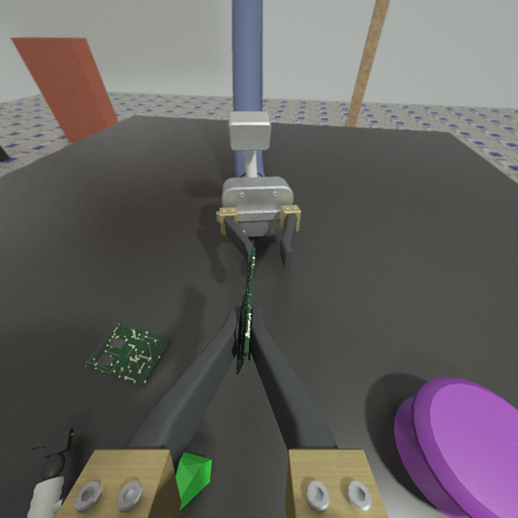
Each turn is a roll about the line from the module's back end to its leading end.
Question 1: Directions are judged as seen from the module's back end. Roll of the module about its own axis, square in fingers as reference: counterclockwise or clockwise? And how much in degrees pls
Clockwise, 9.9 degrees
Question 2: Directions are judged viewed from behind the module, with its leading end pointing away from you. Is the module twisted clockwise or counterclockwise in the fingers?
Clockwise
